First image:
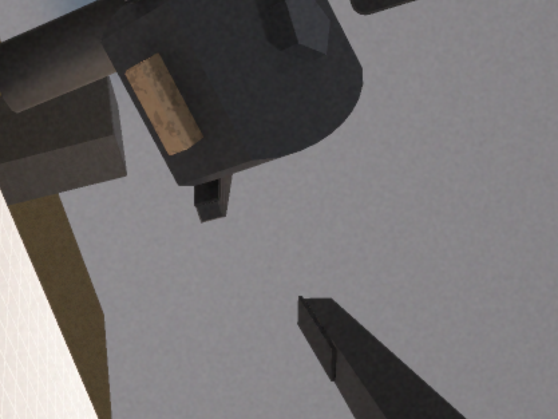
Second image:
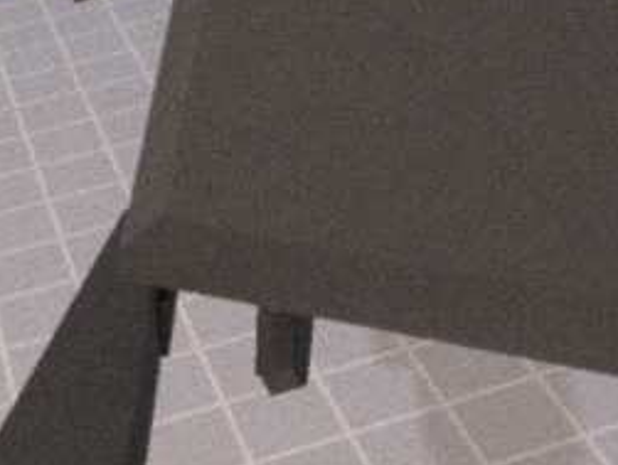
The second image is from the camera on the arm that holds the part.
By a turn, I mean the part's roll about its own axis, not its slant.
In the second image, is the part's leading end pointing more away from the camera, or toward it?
Away

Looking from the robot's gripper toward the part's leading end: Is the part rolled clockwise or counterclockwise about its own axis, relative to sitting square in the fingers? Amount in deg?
Clockwise, 13.2°

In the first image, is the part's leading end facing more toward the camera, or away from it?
Toward
